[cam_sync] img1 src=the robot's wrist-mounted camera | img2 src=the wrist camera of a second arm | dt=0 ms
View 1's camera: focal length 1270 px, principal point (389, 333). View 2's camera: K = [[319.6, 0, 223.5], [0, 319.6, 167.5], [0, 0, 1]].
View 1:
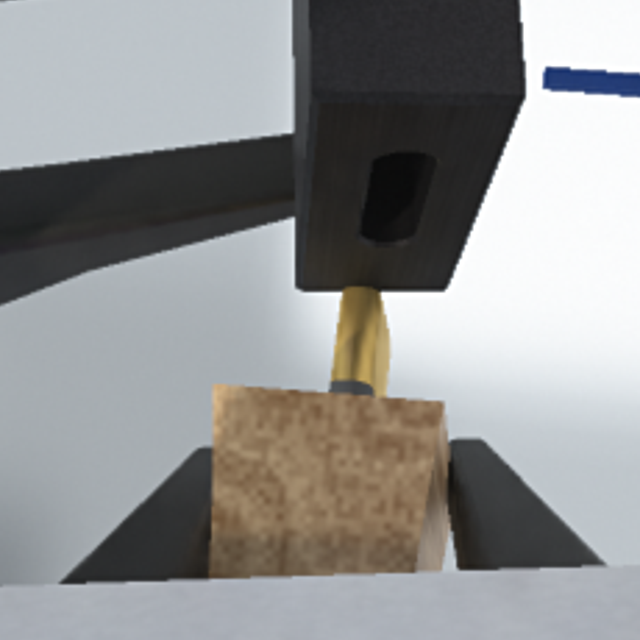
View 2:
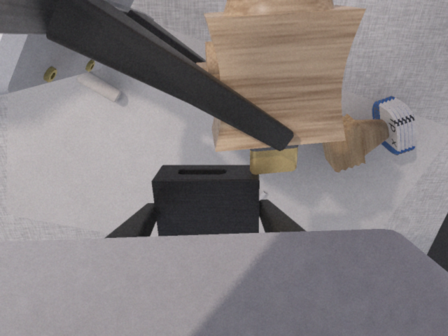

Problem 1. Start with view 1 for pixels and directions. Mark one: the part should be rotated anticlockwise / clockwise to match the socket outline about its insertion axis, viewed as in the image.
clockwise

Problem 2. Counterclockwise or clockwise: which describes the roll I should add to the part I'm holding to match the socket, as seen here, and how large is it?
Clockwise, 9°.

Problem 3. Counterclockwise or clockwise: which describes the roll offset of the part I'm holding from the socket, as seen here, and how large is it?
Counterclockwise, 9°.

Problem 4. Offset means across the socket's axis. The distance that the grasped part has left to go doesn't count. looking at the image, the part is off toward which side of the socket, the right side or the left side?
the left side

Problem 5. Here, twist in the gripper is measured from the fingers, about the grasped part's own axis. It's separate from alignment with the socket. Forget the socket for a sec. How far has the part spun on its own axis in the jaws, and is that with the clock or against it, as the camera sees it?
4 degrees against the clock

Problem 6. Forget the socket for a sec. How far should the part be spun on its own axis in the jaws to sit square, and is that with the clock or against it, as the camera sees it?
4 degrees with the clock

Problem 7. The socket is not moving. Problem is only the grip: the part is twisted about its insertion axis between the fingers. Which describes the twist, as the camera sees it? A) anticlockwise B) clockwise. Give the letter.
A

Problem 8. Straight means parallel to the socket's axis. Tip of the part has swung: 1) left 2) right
2

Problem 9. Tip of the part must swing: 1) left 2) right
1

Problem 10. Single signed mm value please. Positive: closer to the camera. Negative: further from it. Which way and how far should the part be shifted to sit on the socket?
30.5

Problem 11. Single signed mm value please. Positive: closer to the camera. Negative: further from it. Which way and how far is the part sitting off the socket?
-30.5

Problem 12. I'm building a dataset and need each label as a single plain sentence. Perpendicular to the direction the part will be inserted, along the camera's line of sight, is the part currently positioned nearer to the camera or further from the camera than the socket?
It is positioned further from the camera.
